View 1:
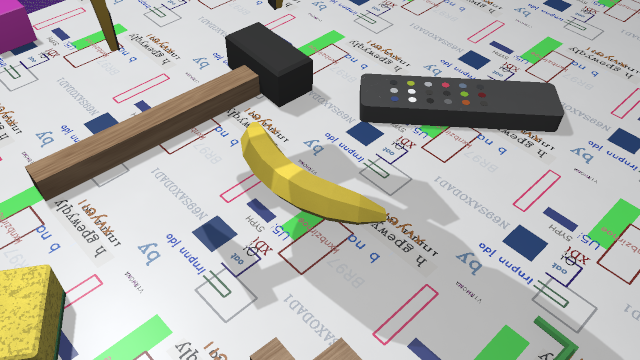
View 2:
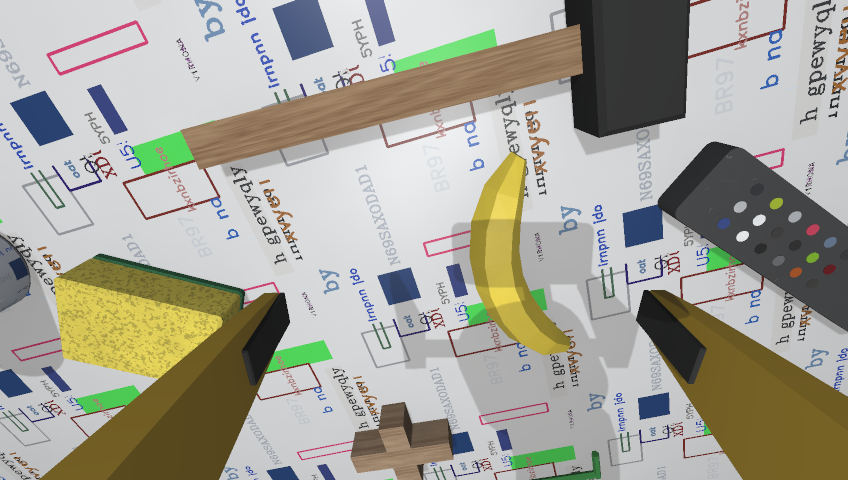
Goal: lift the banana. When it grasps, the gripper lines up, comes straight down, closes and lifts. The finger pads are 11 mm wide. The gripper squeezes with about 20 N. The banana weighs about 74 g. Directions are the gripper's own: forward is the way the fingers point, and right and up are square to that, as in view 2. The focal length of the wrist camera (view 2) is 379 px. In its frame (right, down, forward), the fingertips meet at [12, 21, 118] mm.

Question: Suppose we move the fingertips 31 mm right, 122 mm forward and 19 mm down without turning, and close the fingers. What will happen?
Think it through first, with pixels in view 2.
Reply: Open fingertips: [407, 221] and [582, 219]
Their height above the table: 8 mm
Way in: clear.
The fingers overlap it by 19 mm from their tips.
Width at the pads: 30 mm
Once gripped, the pads press on it head-on.
Weight: about 74 g
Center of mass: [510, 277], 40 mm horizontally from the middle of where it's gripped
The pads can hold that.
Answer: It's held firmly, and lifts cleanly.

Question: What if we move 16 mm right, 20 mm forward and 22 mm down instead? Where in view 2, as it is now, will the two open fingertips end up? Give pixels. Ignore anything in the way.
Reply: [354, 324] and [640, 322]

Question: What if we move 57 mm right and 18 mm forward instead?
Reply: [463, 277] and [775, 274]
